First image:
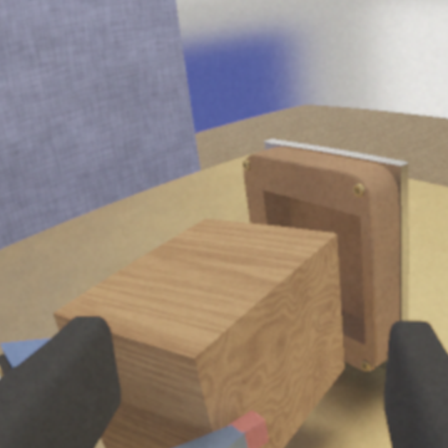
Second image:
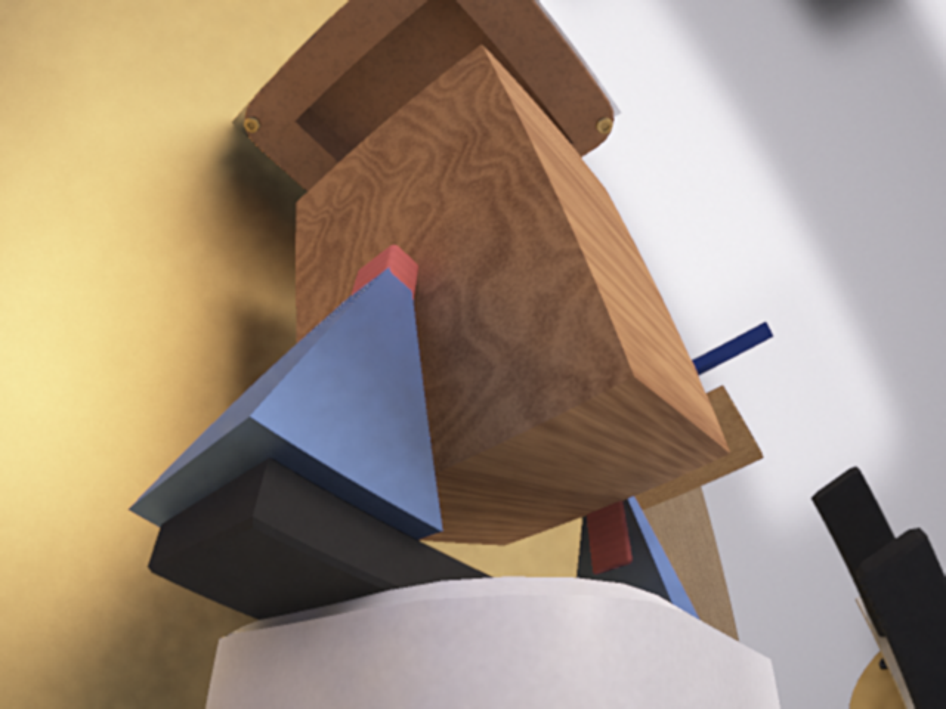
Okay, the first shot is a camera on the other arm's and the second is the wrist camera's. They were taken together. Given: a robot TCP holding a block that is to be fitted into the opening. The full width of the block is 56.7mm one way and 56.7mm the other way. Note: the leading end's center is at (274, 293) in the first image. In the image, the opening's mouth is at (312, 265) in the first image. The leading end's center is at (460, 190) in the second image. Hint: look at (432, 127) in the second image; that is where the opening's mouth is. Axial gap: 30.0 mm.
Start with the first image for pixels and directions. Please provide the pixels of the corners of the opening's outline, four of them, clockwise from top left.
(262, 189), (360, 216), (365, 345), (277, 302)

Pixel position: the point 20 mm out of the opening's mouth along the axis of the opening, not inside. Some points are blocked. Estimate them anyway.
(278, 282)

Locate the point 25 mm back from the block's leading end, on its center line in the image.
(238, 325)

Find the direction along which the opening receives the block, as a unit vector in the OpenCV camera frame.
[0.73, -0.40, 0.56]

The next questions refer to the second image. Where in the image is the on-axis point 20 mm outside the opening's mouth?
(427, 153)

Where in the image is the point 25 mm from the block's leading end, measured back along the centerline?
(481, 264)

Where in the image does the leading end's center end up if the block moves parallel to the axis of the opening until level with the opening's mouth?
(463, 145)

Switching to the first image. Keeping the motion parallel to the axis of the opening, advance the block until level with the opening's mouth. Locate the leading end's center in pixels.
(329, 265)

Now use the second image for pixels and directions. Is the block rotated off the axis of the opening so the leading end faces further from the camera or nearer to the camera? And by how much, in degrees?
Nearer, 12 deg

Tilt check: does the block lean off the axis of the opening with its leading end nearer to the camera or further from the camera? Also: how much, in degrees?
Nearer, 12 deg

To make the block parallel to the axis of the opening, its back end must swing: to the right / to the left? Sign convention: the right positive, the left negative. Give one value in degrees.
-14

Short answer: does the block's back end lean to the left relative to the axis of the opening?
No

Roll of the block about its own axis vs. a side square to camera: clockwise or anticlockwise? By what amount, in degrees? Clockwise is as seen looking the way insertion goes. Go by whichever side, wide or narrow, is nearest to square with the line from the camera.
Anticlockwise, 27 deg

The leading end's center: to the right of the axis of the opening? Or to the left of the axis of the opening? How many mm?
Right, 9.6 mm

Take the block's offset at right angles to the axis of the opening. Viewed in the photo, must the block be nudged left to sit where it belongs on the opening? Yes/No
Yes

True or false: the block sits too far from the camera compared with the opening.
True

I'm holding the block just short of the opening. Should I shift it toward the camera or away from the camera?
I should shift it toward the camera.

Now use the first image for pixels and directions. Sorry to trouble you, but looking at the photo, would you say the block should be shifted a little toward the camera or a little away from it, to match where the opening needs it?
away

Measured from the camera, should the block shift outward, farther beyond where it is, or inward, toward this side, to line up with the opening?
Outward

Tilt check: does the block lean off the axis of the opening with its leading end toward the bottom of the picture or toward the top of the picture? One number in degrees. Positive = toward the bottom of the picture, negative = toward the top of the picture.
-10

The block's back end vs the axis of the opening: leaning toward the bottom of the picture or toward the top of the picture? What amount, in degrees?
Down, 10 deg
